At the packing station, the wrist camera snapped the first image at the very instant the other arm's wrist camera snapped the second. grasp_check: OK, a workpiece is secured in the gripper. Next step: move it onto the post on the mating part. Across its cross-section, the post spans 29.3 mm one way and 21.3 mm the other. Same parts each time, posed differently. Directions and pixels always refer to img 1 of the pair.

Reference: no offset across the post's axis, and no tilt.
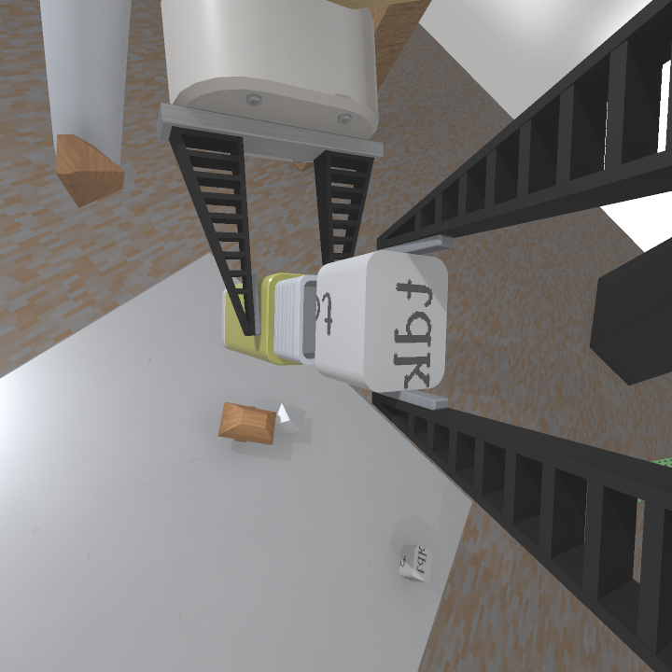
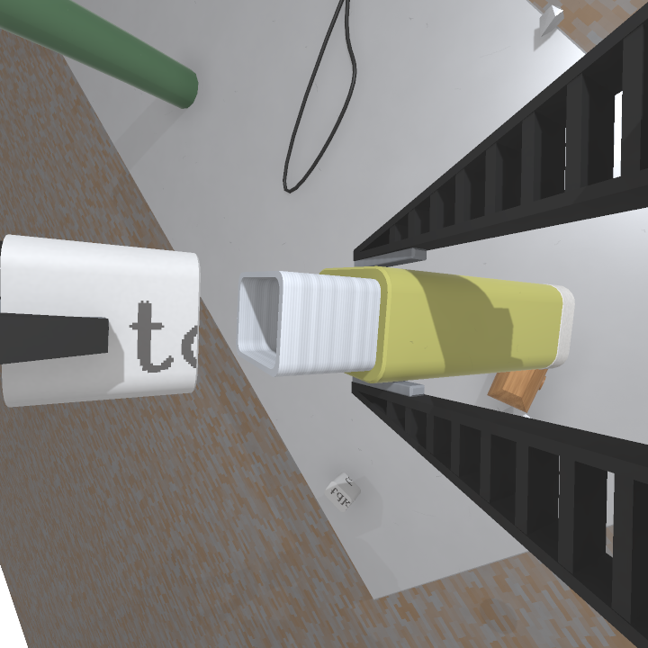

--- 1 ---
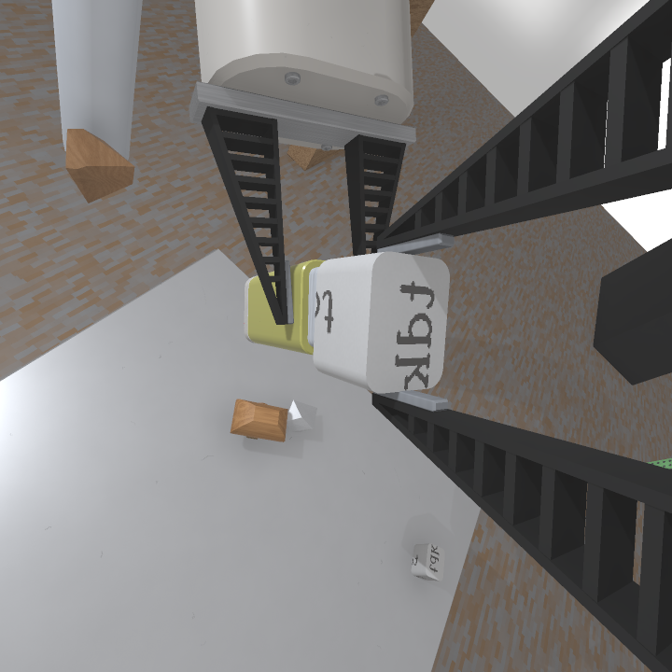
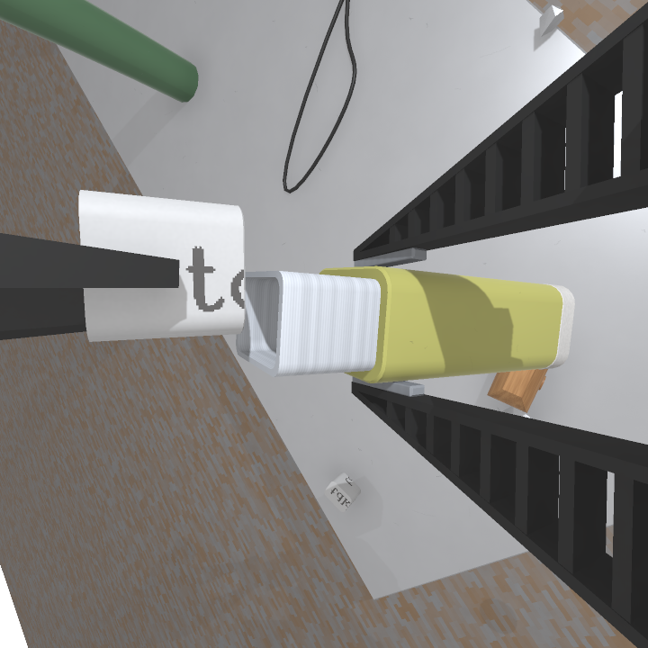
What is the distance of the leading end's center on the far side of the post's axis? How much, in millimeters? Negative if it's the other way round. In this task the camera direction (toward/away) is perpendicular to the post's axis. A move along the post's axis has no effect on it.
-10.2
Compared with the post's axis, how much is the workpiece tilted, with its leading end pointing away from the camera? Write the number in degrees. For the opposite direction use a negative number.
-3

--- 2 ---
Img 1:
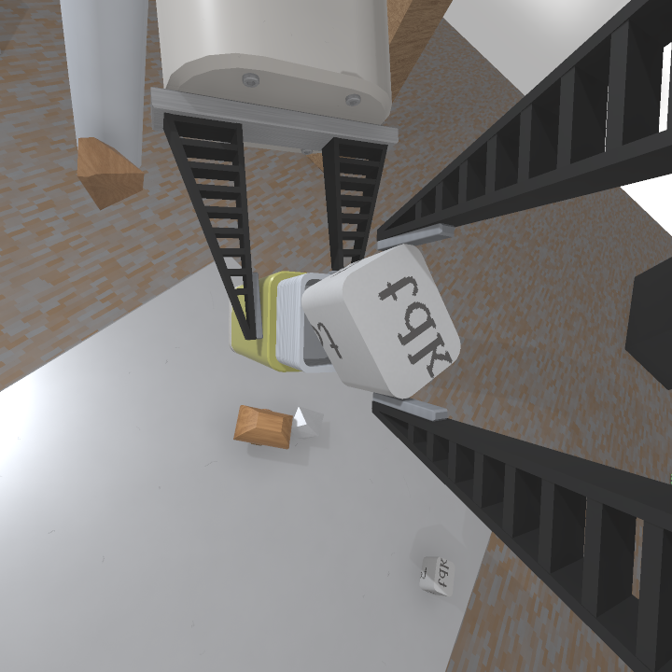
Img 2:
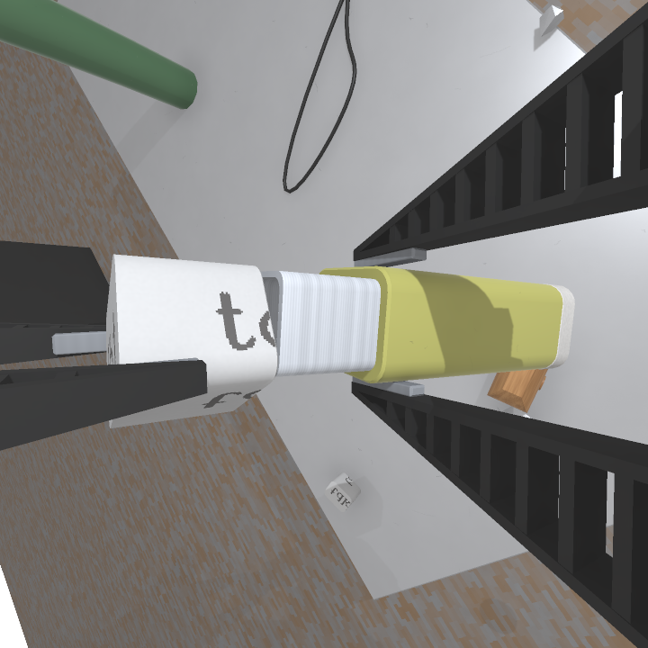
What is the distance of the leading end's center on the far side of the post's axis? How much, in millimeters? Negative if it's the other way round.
5.8
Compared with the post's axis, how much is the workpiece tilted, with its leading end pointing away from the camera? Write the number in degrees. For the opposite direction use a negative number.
-1
